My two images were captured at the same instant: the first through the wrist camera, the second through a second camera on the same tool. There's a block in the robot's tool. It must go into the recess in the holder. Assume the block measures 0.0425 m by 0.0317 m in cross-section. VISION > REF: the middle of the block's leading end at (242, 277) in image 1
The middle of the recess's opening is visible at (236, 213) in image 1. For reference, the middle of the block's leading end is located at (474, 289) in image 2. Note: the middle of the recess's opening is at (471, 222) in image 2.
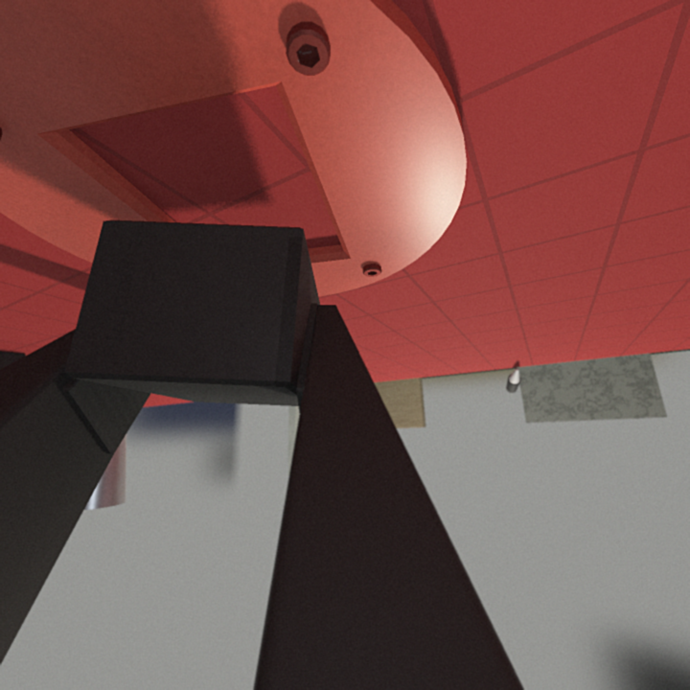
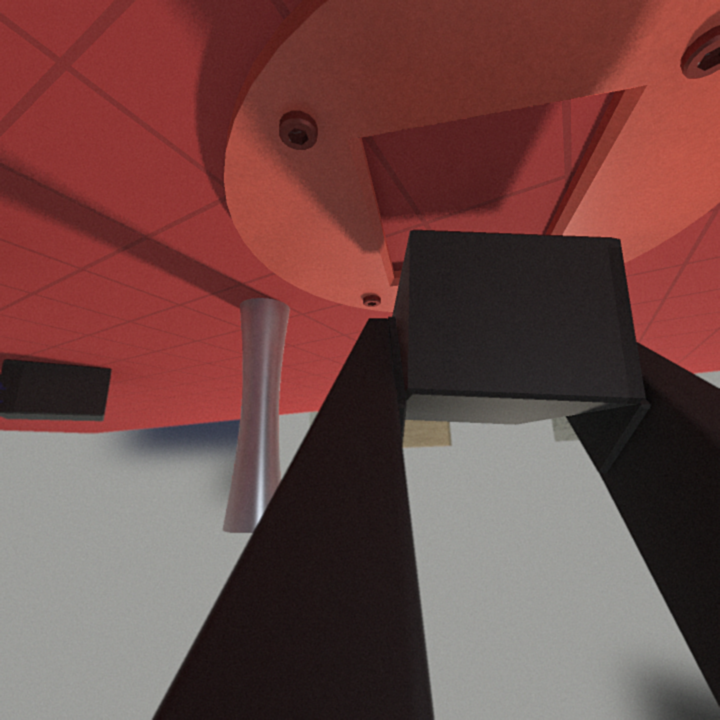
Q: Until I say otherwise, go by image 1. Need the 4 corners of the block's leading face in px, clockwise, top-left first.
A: (111, 219), (299, 227), (320, 311), (209, 307)

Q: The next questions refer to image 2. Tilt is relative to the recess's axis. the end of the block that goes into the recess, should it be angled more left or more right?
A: left

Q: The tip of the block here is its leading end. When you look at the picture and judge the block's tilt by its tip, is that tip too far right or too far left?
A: The tip is too far right.

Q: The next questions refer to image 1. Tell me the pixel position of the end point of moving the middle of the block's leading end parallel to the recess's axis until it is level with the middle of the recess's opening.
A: (245, 226)

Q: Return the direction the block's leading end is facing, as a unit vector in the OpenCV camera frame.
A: [0.04, -0.96, 0.26]

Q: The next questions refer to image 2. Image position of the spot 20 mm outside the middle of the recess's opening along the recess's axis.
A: (483, 314)

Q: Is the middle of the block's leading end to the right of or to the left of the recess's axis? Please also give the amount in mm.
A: 1.1 mm left

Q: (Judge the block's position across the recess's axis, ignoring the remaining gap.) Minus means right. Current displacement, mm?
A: 1.1 mm

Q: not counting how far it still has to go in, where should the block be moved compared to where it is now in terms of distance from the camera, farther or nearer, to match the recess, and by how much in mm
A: nearer, 4.8 mm

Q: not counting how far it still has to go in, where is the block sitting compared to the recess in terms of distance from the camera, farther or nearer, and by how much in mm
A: farther, 4.8 mm

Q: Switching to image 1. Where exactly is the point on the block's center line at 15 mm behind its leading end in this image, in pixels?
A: (233, 344)

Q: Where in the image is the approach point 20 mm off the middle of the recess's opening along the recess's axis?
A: (230, 301)

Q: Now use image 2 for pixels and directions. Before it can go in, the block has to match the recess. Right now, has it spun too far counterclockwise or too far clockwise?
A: clockwise

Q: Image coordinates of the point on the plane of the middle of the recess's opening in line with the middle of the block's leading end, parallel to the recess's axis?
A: (467, 236)
